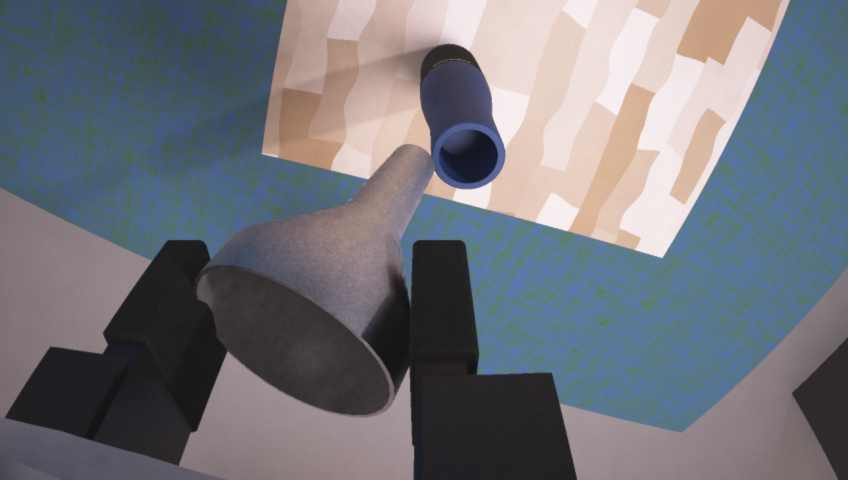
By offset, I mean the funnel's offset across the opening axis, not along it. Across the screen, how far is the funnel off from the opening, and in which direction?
14.8 mm to the left
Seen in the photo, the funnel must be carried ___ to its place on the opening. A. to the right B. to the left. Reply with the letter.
A
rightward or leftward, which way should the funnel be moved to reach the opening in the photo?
rightward
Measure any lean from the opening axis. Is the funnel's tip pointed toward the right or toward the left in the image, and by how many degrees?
Toward the right, 21°
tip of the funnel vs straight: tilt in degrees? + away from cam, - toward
-7°
